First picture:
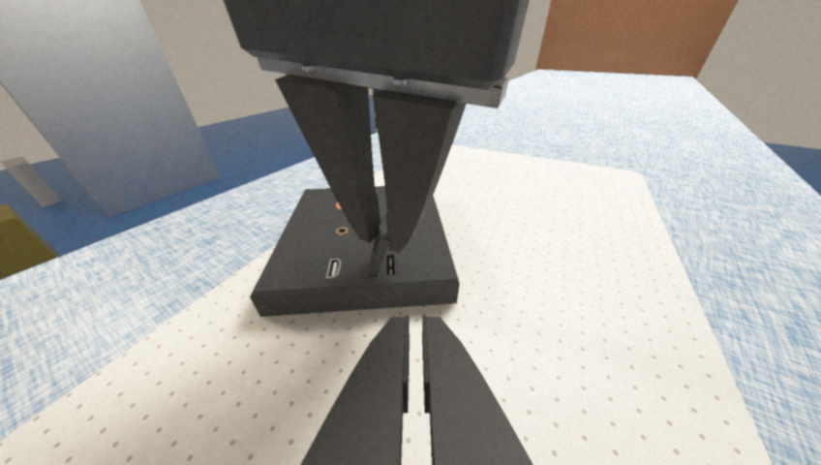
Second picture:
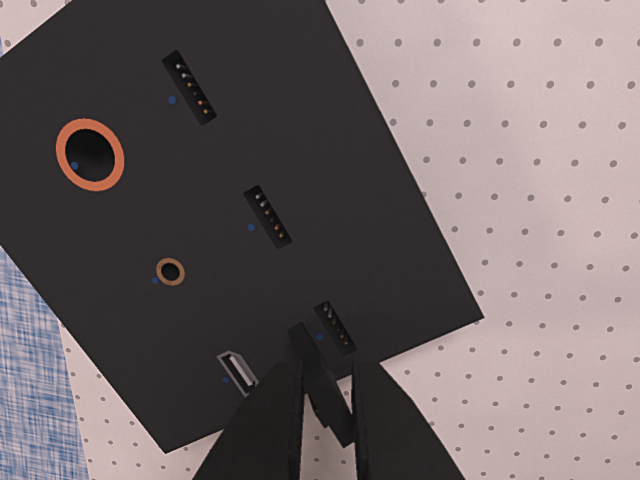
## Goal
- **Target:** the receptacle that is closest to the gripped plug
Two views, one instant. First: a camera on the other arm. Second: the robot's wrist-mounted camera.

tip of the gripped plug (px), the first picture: (374, 265)
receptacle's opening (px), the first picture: (390, 264)
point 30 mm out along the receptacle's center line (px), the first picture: (387, 223)
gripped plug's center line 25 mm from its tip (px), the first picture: (384, 234)
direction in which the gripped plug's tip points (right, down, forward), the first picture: [-0.30, 0.74, 0.61]
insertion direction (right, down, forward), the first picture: [0.01, 0.81, 0.59]
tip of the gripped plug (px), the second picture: (308, 349)
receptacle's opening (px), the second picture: (335, 329)
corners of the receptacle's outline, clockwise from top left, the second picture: (312, 307), (328, 300), (358, 350), (342, 356)
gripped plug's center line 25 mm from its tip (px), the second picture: (329, 398)
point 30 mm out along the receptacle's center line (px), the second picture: (328, 397)
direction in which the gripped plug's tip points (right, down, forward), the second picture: [-0.22, -0.20, 0.95]
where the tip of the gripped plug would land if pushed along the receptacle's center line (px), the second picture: (309, 346)
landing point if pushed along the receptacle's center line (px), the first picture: (374, 267)
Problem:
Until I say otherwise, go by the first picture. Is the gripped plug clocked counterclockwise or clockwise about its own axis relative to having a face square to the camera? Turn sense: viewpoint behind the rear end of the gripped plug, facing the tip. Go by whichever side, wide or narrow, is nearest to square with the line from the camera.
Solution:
counterclockwise
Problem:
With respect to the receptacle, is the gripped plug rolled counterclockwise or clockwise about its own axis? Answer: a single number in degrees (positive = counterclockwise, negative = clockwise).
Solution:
-2
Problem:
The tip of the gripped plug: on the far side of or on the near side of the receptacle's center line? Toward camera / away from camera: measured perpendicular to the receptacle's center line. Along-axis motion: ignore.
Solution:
near side
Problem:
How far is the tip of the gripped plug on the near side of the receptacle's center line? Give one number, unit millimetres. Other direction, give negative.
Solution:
+1
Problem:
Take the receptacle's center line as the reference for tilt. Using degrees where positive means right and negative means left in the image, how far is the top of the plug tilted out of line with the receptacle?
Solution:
17°
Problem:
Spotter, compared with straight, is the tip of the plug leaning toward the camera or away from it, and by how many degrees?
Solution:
Away from the camera, 6°
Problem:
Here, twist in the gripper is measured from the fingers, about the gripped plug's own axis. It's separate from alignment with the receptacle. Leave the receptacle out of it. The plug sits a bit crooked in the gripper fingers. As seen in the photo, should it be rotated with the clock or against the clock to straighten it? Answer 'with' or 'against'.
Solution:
with
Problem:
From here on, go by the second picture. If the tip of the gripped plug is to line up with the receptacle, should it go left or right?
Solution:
right
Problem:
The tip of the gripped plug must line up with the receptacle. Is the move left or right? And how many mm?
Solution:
right, 7 mm
